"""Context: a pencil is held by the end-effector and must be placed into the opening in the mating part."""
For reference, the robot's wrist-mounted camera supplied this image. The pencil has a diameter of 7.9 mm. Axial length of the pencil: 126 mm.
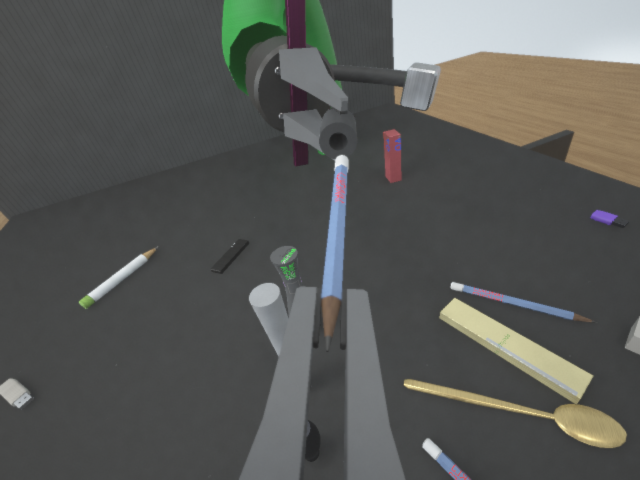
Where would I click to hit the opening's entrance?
(338, 141)
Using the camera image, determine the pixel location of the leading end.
(342, 160)
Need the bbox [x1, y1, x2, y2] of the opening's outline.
[328, 132, 347, 150]
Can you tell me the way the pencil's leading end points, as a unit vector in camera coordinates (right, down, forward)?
[0.08, -0.64, 0.76]
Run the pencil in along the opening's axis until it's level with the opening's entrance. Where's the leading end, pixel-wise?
(342, 159)
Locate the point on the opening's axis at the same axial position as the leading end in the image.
(338, 142)
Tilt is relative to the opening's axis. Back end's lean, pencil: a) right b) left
b
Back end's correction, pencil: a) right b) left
a
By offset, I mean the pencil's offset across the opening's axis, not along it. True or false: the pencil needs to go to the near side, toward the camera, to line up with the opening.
True
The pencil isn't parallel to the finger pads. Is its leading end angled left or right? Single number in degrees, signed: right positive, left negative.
1
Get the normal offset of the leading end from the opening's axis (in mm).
11.8 mm
